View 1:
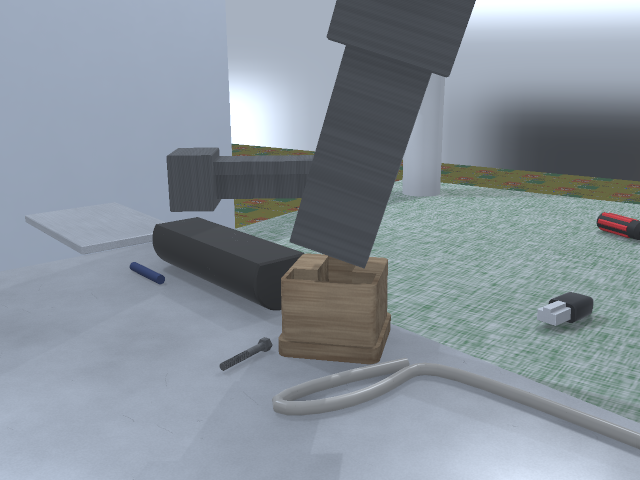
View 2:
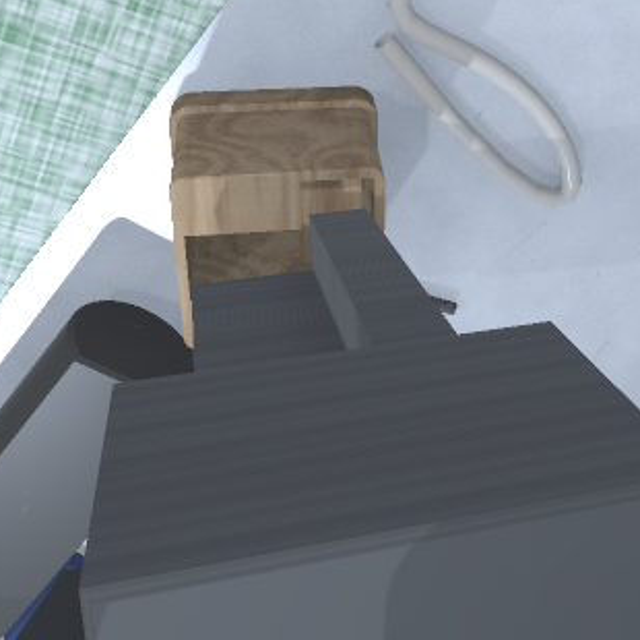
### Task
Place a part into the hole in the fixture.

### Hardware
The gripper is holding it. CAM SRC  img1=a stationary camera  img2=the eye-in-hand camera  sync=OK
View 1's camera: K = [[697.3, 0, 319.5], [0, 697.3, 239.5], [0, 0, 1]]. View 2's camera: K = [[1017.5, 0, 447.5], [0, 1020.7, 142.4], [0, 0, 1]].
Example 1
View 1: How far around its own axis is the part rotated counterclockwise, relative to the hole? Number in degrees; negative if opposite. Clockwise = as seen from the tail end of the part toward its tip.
1

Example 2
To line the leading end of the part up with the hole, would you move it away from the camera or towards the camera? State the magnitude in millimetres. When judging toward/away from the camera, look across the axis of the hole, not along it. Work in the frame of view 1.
Towards, 0.2 mm

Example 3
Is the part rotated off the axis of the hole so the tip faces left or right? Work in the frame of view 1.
Left

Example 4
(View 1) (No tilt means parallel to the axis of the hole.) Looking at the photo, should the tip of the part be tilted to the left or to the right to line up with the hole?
To the right.

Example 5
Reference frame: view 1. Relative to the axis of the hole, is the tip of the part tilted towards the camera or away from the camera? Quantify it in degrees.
Away, 8°

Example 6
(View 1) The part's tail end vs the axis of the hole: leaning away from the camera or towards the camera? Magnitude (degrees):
Towards, 8°

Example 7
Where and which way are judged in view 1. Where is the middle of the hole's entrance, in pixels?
(336, 268)

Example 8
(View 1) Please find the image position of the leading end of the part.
(334, 241)

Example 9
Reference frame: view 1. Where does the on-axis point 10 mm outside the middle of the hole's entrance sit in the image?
(336, 249)

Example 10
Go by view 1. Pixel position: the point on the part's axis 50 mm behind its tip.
(363, 149)

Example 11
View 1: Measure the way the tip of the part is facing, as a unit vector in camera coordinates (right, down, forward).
[-0.27, 0.88, 0.38]

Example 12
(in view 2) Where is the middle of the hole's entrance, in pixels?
(282, 262)

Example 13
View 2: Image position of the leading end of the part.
(284, 303)

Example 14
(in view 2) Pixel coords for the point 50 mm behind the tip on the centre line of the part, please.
(312, 396)

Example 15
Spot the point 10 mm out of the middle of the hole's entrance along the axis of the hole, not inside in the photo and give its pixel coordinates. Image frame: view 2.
(283, 288)

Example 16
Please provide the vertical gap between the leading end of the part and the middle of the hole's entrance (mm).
14.0 mm

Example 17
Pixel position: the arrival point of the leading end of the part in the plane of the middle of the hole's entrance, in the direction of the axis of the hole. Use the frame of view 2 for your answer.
(282, 266)

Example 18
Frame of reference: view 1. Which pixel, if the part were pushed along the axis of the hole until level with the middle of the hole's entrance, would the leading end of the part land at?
(334, 268)

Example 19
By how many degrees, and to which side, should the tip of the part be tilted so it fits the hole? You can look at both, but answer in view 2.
4° to the right

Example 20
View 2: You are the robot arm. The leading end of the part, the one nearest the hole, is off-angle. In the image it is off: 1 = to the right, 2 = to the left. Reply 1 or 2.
2

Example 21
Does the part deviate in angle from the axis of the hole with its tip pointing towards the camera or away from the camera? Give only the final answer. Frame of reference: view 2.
Away
